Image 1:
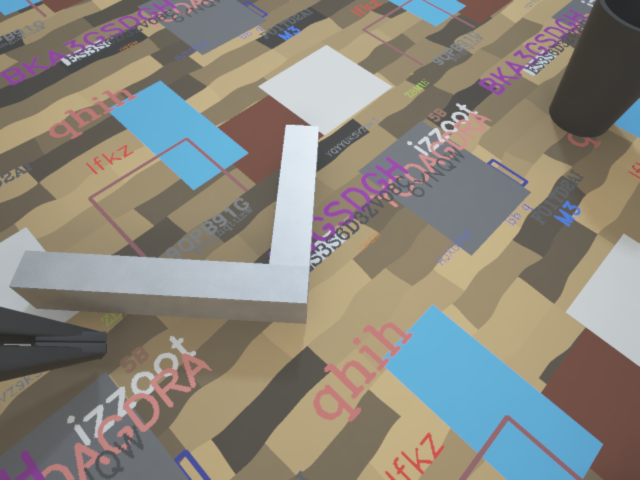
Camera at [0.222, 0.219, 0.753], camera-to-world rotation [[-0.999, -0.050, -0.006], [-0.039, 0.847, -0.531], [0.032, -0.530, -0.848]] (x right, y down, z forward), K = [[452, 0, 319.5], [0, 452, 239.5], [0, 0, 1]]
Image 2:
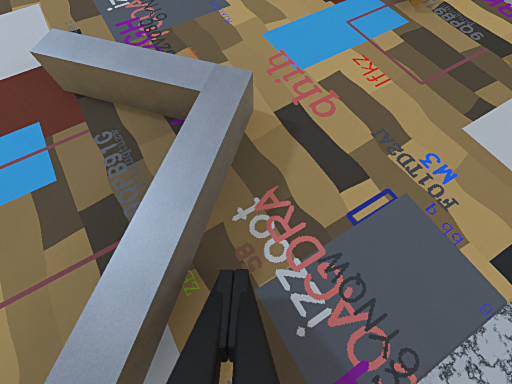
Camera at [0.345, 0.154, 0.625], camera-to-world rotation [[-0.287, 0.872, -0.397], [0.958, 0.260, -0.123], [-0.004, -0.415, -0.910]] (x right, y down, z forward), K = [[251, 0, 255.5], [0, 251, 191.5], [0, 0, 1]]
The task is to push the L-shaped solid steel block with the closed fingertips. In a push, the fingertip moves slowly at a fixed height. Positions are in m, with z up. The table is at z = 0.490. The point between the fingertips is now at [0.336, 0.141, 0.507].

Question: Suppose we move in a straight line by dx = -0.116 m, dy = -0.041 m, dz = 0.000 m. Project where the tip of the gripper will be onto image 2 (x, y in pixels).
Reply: [231, 79]

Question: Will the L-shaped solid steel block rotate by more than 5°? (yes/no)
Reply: yes
